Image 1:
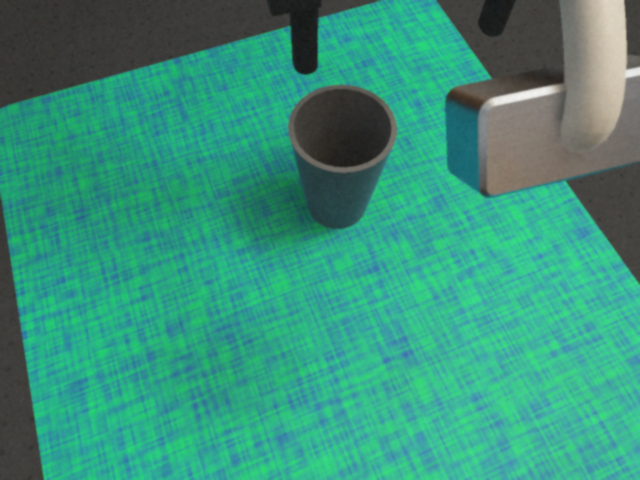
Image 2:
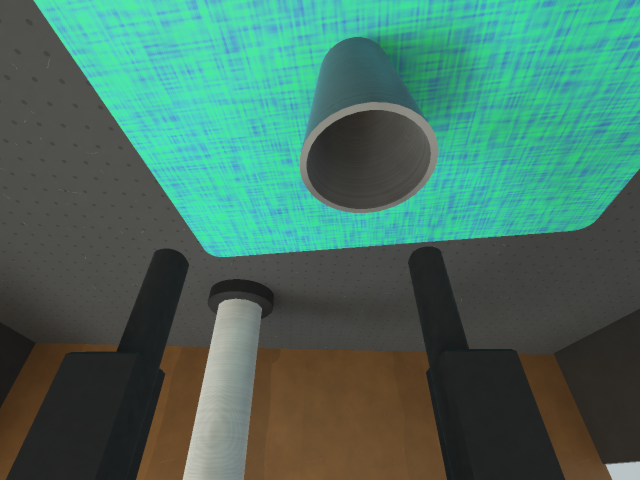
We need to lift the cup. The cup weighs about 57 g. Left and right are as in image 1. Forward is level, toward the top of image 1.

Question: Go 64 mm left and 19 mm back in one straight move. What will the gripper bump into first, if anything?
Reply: Nothing
